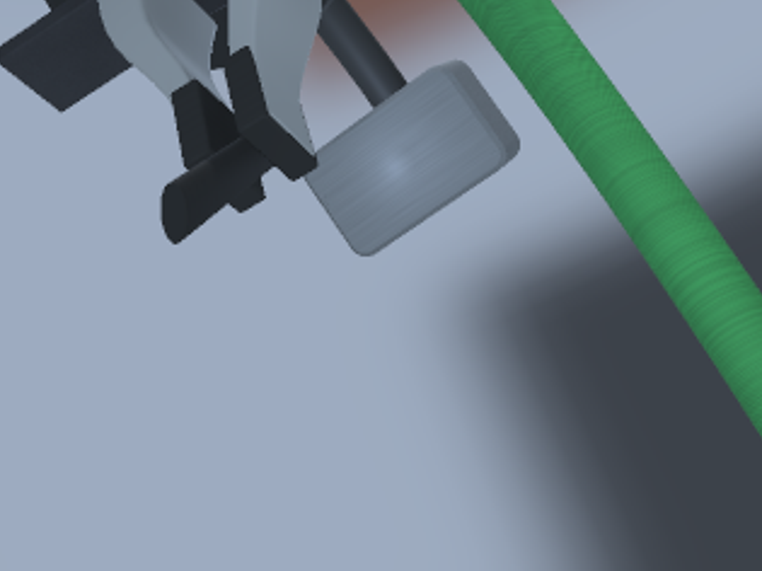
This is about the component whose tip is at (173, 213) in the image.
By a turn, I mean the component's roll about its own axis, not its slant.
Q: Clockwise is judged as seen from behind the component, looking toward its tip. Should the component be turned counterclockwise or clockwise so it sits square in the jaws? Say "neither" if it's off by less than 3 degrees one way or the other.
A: clockwise
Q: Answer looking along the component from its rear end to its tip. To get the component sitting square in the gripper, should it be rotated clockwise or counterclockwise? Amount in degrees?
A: clockwise, 29 degrees
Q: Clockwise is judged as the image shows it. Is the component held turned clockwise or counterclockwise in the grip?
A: clockwise
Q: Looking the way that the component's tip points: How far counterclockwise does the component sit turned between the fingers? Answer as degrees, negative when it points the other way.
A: +29
